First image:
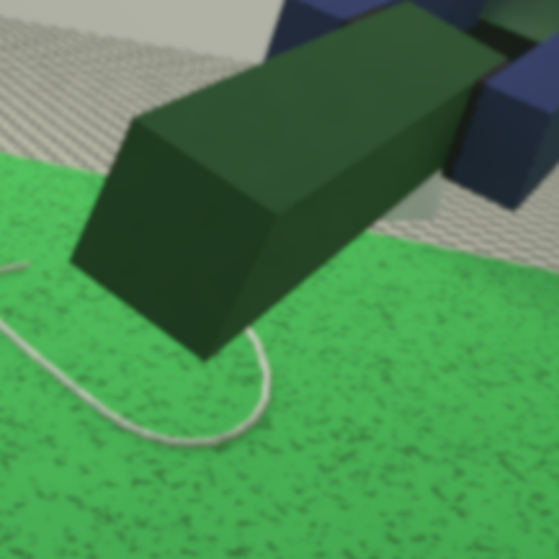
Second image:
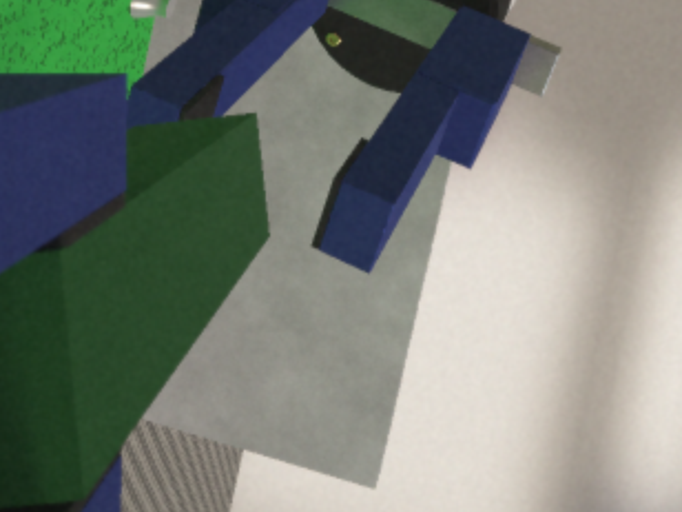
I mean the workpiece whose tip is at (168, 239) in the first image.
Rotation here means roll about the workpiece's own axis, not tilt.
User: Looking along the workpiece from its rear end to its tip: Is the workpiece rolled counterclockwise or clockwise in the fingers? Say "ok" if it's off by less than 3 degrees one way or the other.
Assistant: counterclockwise
